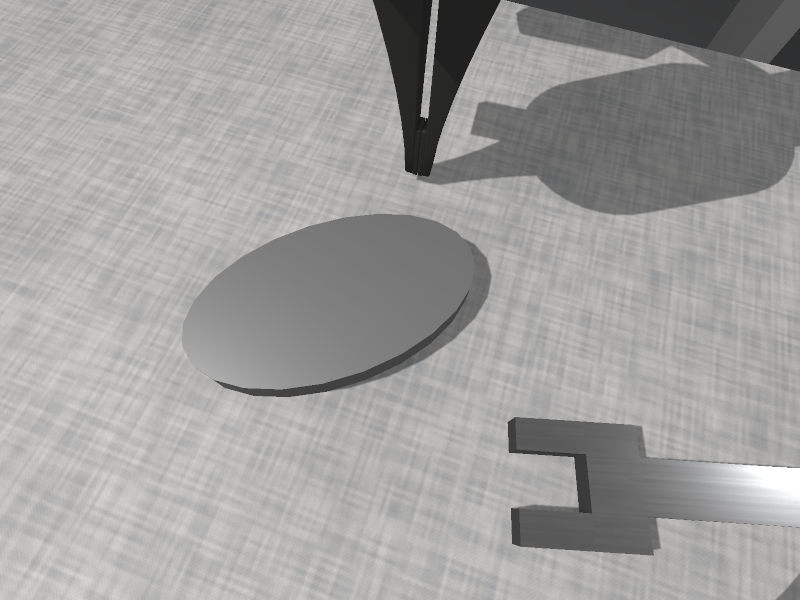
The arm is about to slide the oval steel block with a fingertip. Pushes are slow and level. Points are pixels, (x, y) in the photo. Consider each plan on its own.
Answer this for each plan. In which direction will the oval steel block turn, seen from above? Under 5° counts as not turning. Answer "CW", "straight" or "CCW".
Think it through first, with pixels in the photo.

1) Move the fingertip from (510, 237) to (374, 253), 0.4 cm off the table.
Center of mass: (336, 300)
Looking along the push, its line passes 2.0 cm right of the center of mass.
Pushing on the right turns it counterclockwise.
Answer: CCW

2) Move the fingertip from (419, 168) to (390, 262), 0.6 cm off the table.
Center of mass: (336, 300)
Looking along the push, its line passes 1.6 cm left of the center of mass.
Pushing on the left turns it clockwise.
Answer: CW

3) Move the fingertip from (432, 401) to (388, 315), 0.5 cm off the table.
Center of mass: (336, 300)
Looking along the push, its line passes 1.6 cm right of the center of mass.
Pushing on the right turns it counterclockwise.
Answer: CCW
